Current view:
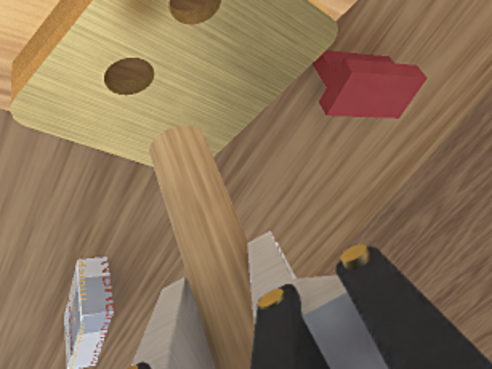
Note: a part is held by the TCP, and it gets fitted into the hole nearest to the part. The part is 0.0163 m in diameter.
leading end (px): [177, 145]
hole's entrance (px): [129, 76]
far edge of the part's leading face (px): [180, 161]
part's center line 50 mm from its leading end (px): [238, 315]
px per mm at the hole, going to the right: 3.1
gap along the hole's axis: 34 mm
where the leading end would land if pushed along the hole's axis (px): [156, 68]

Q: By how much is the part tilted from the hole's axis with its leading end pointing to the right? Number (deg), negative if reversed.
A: -4

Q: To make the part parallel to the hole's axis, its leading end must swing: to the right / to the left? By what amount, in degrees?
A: right, 4°

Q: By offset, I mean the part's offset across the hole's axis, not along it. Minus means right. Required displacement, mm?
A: 9 mm

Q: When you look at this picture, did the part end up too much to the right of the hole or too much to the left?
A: right

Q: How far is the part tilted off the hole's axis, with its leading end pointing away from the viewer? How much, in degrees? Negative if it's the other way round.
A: -1

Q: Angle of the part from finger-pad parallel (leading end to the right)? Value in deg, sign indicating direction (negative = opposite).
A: 0
